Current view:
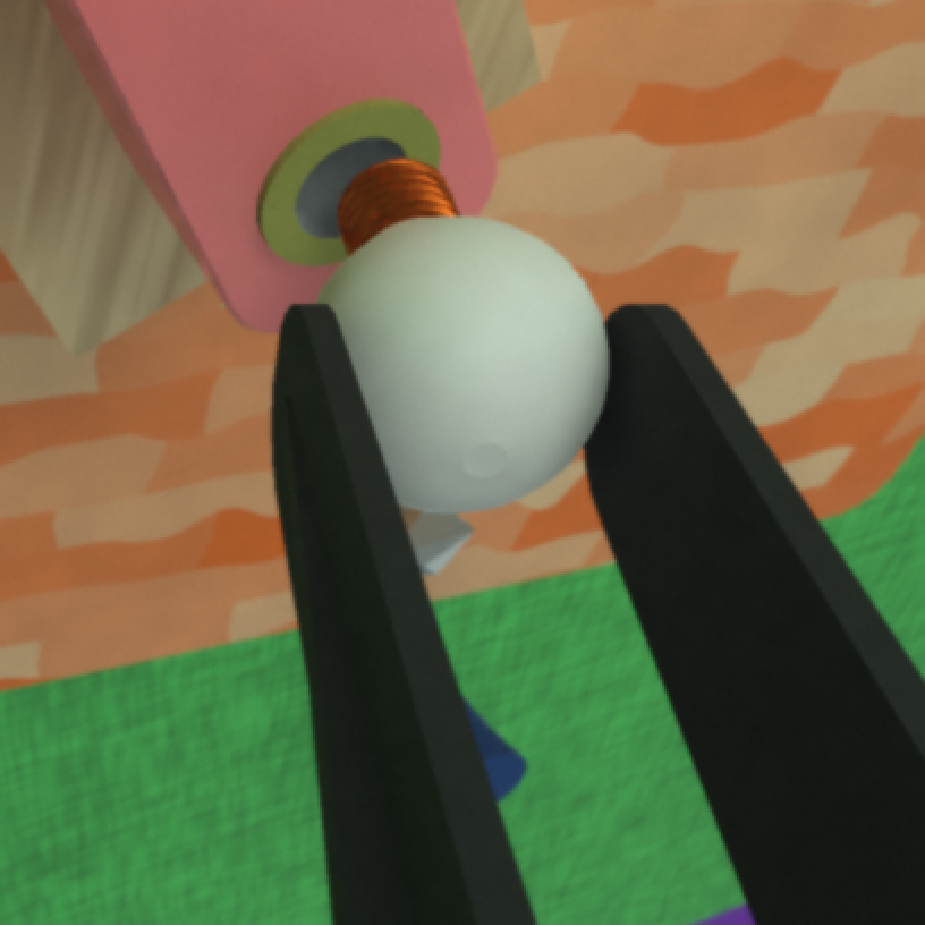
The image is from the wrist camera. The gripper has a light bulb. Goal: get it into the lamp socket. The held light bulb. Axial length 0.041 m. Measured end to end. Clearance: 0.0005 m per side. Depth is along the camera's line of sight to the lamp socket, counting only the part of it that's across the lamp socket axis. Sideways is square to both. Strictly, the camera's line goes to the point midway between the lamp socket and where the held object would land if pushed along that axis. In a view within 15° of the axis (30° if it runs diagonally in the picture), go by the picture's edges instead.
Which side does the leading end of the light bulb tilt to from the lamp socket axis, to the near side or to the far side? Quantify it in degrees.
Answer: 18 degrees to the far side

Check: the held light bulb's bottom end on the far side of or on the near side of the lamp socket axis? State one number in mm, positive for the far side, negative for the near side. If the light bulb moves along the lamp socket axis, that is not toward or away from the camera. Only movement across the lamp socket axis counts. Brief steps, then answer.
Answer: Leading end at (392, 205), lamp socket at (351, 188)
Gap along the axis ≈ 2.9 mm
Pushed straight in, it lands at (378, 188)
Its miss has a component of 16.5 px to the far side
Scale that way ≈ 6.13 px/mm
Offset = 16.5 / 6.13 = 2.7 mm
=> +2.7

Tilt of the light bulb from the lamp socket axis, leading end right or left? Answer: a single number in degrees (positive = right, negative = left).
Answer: +10

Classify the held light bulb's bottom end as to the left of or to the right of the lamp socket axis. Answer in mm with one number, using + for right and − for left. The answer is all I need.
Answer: +2.2

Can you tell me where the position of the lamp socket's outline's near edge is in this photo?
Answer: (325, 156)

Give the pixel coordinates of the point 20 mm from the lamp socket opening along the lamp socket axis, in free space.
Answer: (448, 312)
